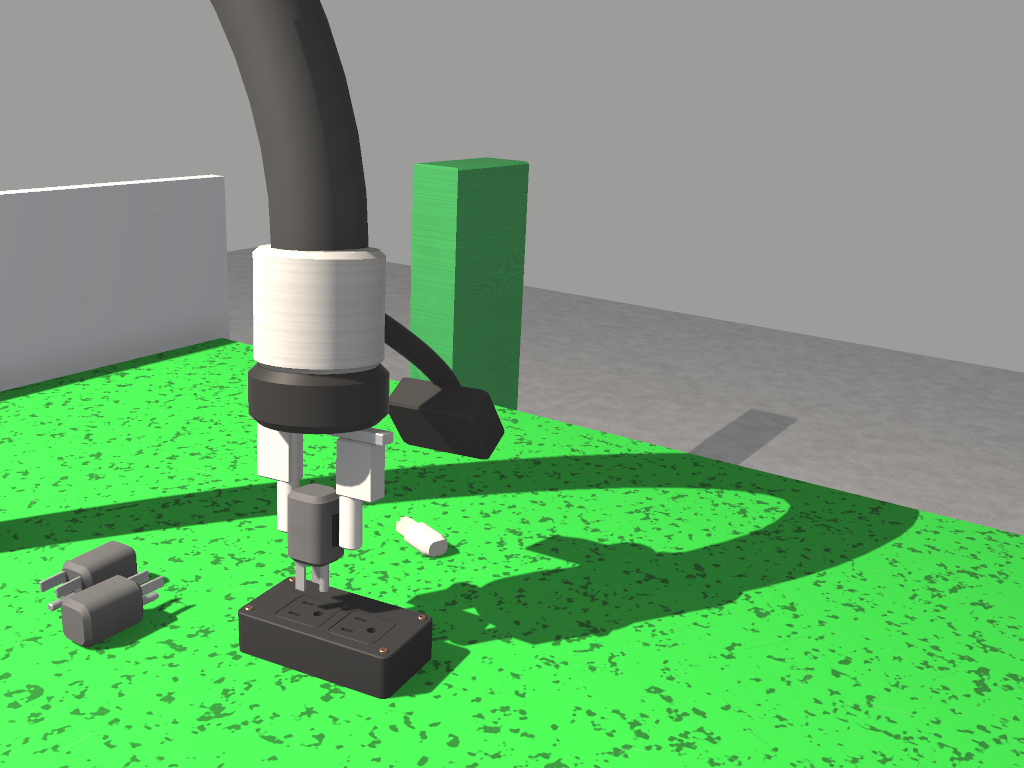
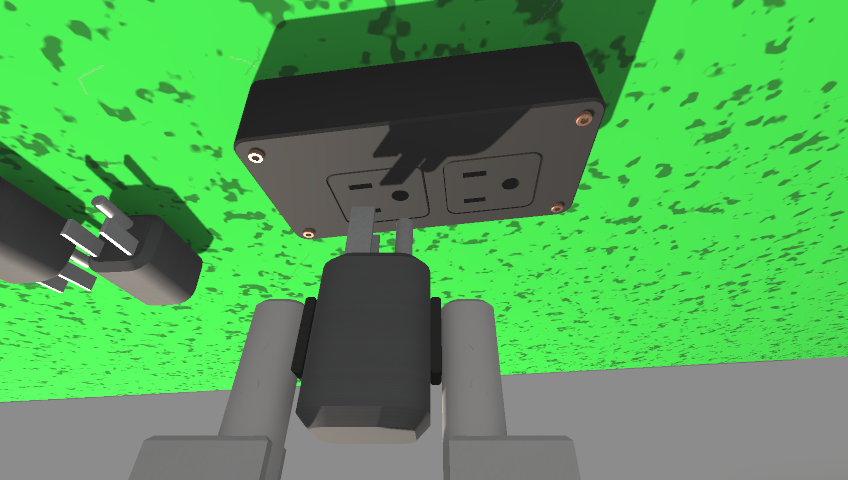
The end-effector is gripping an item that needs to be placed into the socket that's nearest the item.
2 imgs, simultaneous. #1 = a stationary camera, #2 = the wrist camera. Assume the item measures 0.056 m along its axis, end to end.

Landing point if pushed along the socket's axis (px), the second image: (384, 189)
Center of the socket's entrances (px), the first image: (309, 610)

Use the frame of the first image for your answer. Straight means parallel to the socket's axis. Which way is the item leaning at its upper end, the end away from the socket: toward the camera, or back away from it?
Back away from it

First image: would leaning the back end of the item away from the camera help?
no
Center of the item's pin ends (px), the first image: (315, 588)
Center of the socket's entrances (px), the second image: (381, 197)
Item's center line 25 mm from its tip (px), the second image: (377, 300)
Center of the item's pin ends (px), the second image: (384, 221)

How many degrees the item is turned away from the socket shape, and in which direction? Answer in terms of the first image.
6° clockwise

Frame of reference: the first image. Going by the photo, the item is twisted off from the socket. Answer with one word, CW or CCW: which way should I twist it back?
CCW

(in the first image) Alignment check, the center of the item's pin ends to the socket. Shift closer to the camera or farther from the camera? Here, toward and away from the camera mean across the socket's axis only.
Closer
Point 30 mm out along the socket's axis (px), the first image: (308, 560)
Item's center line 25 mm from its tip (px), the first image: (316, 544)
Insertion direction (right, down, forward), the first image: [-0.04, 0.96, 0.29]
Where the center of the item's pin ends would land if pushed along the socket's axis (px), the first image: (316, 608)
